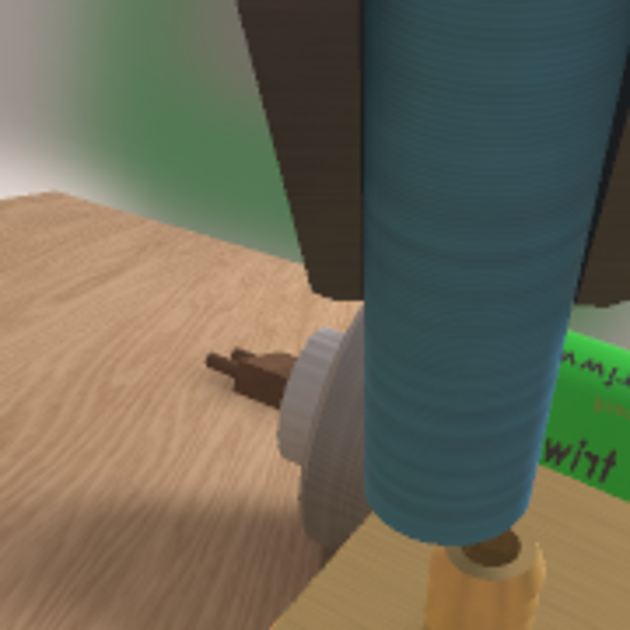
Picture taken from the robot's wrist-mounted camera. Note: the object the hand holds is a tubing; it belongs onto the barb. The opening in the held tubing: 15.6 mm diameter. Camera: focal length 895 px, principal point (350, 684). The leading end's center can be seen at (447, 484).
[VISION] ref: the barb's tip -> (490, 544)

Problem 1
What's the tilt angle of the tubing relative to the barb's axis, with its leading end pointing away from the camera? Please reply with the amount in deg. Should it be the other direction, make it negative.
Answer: 0
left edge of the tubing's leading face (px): (365, 475)
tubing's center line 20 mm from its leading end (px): (463, 335)
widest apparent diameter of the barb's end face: 95 px
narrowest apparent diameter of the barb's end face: 70 px
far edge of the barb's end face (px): (494, 510)
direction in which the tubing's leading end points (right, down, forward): [0.01, 0.55, 0.84]
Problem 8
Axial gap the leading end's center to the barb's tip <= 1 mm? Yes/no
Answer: no
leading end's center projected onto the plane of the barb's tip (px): (441, 542)
